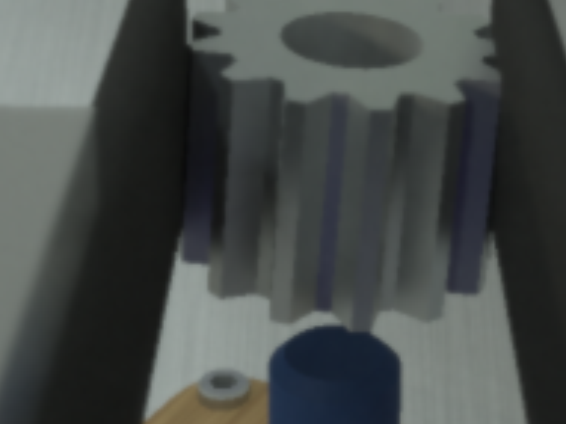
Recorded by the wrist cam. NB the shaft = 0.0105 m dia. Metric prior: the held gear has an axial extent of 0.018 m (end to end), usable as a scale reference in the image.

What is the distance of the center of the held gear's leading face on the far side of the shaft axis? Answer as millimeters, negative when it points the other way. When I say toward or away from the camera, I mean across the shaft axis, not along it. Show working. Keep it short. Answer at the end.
Leading end at [334, 246], shaft at [335, 352]
Gap along the axis ≈ 8.1 mm
Pushed straight on, it lands at [333, 336]
Its miss has a component of 15.7 px away from the camera
Scale that way ≈ 6.92 px/mm
Offset = 15.7 / 6.92 = 2.3 mm
Final answer: 2.3

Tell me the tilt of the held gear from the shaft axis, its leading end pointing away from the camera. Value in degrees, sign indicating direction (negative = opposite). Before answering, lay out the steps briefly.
Leading end at [334, 246]
10 mm back along its center line: [344, 130]
If it were straight, that would be at [335, 129]
The difference has a component of 0.1 px towards the camera
At about 5.67 px/mm, that's 0.1 / 5.67 = 0.0 mm
Its back end leans asin(0.0 / 10) = 0° that way
Final answer: 0

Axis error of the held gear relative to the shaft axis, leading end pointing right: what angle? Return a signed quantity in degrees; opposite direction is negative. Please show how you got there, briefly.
Leading end at [334, 246]
10 mm back along its center line: [344, 130]
If it were straight, that would be at [335, 129]
The difference has a component of 8.7 px right
At about 13.06 px/mm, that's 8.7 / 13.06 = 0.7 mm
Its back end leans asin(0.7 / 10) = 4° that way, so its leading end points left
Final answer: -4
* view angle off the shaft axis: 58°
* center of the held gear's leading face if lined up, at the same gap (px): [336, 260]
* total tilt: 4°
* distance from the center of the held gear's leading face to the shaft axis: 2.3 mm
